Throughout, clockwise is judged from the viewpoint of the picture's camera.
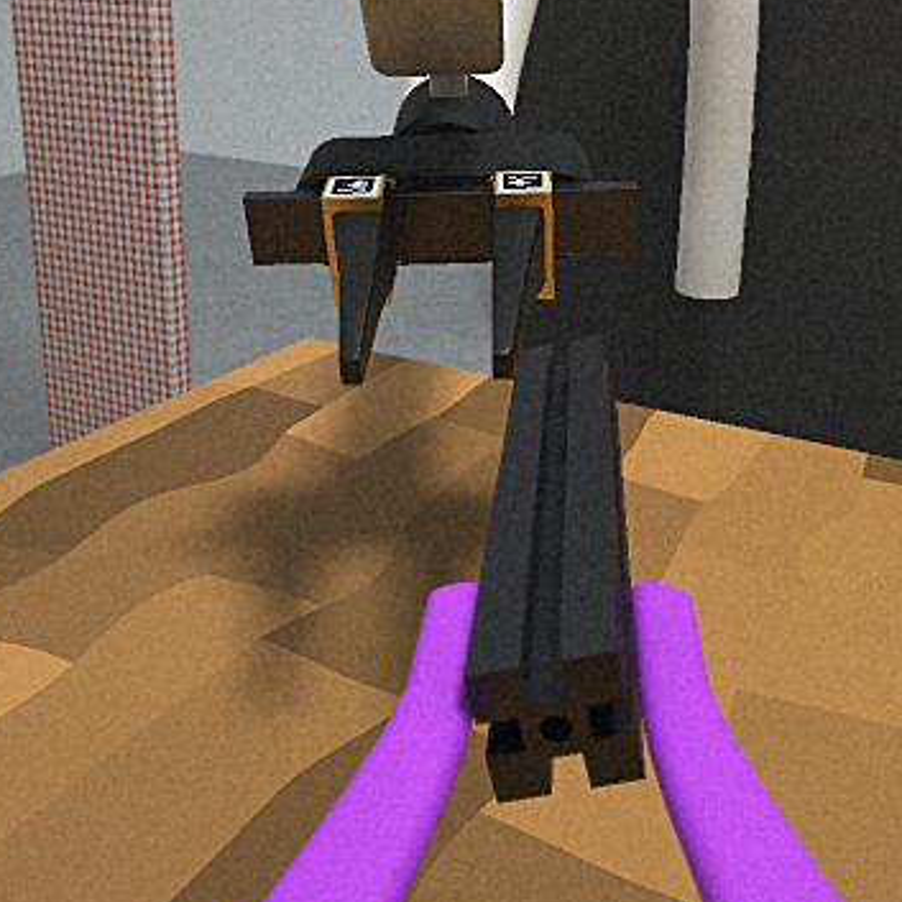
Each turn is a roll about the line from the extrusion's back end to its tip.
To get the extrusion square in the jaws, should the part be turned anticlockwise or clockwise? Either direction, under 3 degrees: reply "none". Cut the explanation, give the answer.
Clockwise
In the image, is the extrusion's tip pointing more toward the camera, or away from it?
Away
